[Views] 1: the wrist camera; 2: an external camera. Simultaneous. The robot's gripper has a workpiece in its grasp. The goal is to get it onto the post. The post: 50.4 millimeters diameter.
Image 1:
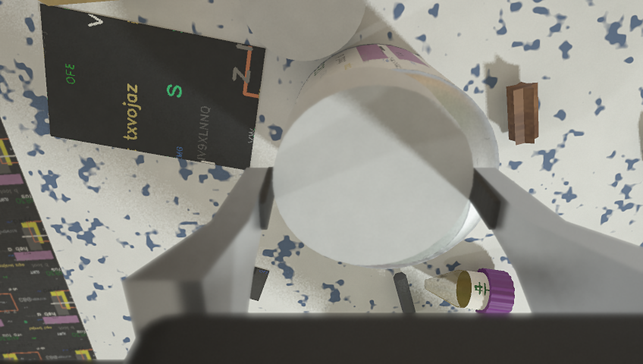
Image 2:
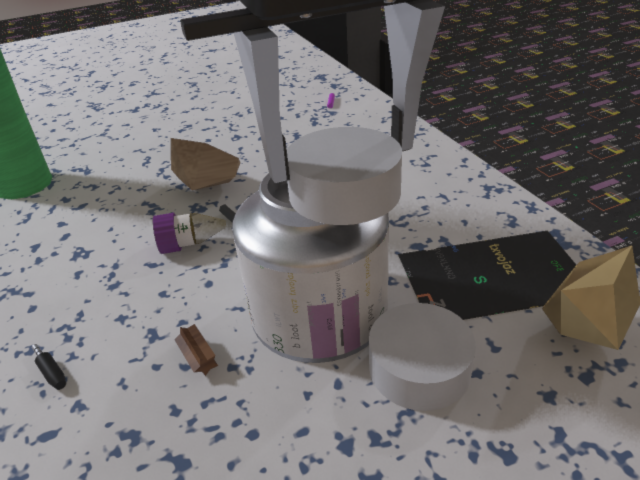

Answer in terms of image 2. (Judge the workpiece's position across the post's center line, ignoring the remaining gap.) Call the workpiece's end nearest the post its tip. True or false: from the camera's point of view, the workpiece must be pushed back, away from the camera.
True
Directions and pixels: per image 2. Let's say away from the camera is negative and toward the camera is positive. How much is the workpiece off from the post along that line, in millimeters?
+15.9 mm
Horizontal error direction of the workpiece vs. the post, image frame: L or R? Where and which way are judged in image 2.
R
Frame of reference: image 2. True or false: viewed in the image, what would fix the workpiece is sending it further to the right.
False
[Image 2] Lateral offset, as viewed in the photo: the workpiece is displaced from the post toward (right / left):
Right
